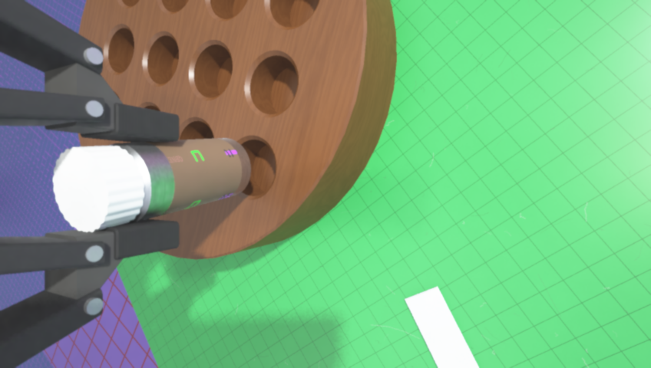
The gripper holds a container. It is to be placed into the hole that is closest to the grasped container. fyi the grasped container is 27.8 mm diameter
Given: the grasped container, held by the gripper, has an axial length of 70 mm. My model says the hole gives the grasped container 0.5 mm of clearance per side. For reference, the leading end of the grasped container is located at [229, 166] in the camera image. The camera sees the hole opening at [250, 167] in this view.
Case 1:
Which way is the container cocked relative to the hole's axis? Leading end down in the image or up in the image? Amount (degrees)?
8° up
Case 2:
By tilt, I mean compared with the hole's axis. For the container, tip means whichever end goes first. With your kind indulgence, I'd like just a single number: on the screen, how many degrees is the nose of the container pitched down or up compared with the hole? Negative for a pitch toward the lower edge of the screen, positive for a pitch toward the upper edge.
+8°
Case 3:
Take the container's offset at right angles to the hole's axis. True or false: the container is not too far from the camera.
False
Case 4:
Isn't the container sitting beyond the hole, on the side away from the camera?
Yes
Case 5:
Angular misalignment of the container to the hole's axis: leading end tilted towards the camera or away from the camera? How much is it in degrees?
4° away
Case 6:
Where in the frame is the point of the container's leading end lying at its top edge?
[228, 142]
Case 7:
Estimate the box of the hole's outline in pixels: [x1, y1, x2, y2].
[228, 139, 273, 196]
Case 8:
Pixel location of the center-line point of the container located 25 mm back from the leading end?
[190, 173]
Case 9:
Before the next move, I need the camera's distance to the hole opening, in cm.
18.5 cm
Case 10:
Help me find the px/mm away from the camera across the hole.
1.6
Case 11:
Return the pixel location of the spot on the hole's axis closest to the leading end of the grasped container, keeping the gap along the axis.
[235, 166]
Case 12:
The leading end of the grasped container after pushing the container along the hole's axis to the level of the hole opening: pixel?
[244, 167]
